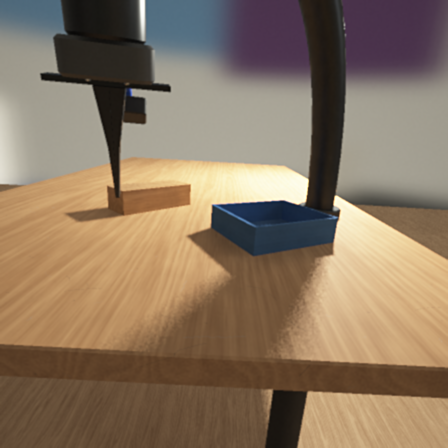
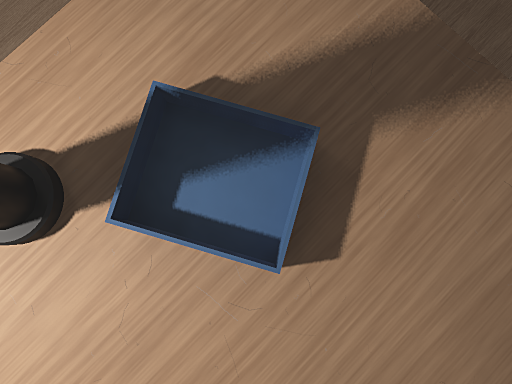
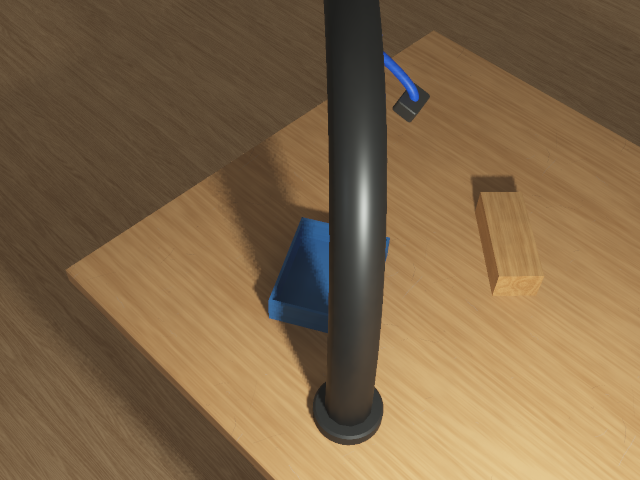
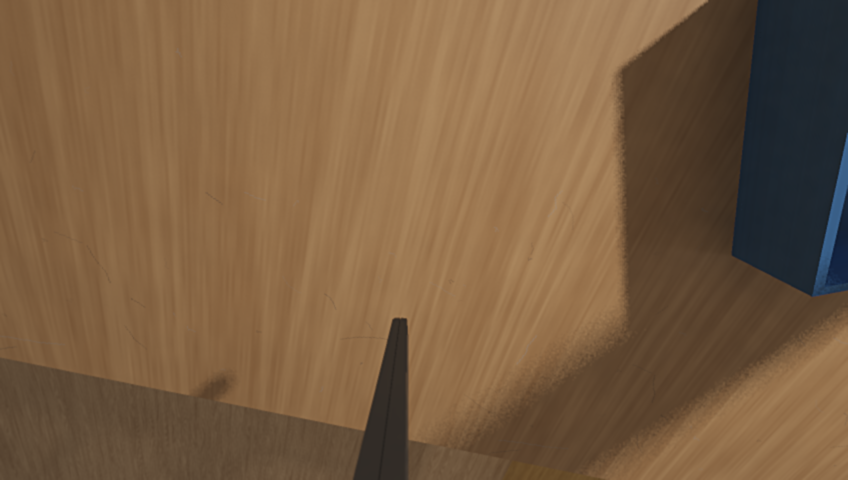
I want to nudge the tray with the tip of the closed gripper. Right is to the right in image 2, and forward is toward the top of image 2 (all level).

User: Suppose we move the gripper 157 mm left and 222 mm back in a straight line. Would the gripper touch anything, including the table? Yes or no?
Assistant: No
